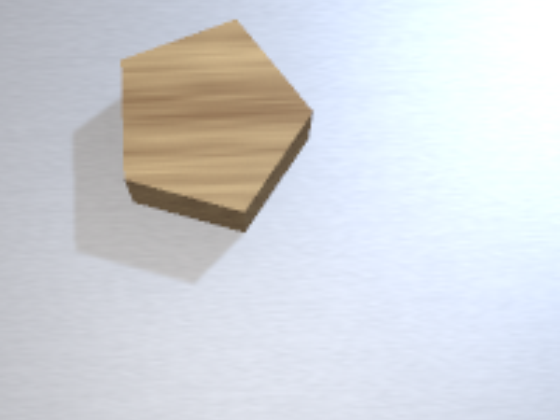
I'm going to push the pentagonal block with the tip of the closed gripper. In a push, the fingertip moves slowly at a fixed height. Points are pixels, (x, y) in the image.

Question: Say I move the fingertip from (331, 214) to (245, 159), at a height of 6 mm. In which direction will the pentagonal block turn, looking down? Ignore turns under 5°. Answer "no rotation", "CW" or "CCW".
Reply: no rotation
